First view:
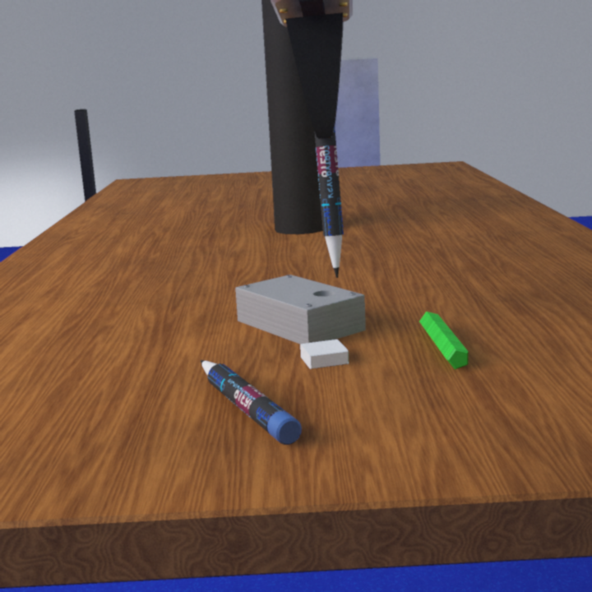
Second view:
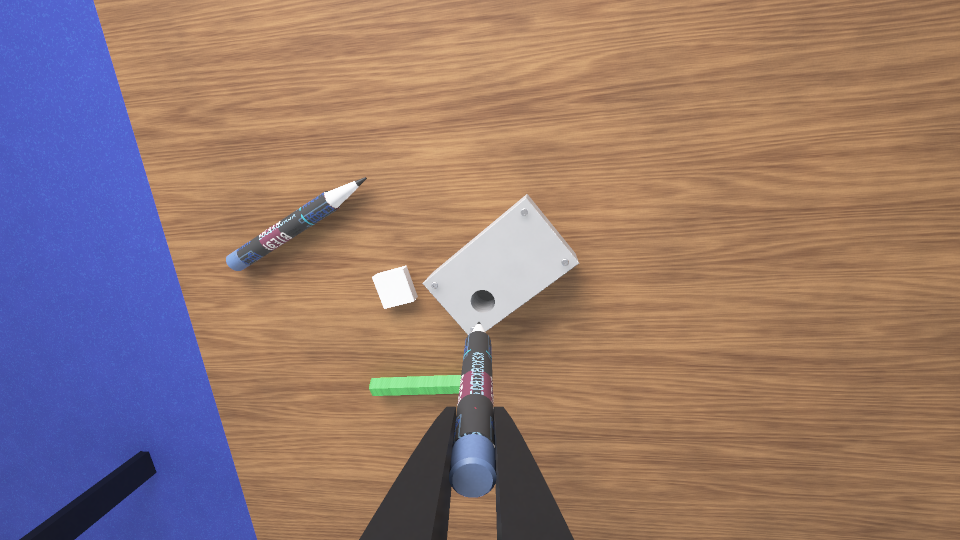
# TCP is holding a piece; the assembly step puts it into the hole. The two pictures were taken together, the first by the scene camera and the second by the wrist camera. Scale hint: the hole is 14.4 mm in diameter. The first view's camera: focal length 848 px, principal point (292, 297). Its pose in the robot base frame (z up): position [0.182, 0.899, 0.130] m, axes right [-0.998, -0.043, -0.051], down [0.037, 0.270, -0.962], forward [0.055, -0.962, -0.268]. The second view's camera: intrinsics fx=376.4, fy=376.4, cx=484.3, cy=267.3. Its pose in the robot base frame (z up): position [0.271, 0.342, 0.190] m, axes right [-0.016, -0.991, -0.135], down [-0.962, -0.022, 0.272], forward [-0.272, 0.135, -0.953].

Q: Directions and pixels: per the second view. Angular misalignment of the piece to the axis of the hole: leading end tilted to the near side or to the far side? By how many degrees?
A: far side, 5 degrees

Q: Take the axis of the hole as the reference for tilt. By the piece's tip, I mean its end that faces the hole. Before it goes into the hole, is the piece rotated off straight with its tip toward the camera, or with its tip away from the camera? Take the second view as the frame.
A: It's rotated with its tip away from the camera.

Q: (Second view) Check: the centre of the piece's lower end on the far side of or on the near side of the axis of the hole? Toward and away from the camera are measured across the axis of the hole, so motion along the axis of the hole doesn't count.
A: far side
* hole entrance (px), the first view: (324, 293)
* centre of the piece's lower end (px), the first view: (337, 277)
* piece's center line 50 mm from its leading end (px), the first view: (330, 199)
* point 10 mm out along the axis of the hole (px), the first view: (323, 278)
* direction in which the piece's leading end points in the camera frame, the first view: [0.09, 0.99, 0.13]
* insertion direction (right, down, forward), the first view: [0.05, 0.96, 0.27]
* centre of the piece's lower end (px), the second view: (478, 322)
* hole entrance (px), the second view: (482, 301)
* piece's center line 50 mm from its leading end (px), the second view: (477, 364)
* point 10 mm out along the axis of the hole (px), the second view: (480, 307)
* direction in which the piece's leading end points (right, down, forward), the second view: [0.00, -0.23, 0.97]
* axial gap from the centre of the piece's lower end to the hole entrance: 10.3 mm
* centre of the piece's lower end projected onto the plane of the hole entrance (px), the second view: (481, 315)
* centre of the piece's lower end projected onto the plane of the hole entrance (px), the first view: (337, 293)

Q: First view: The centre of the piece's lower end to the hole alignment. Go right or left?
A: left
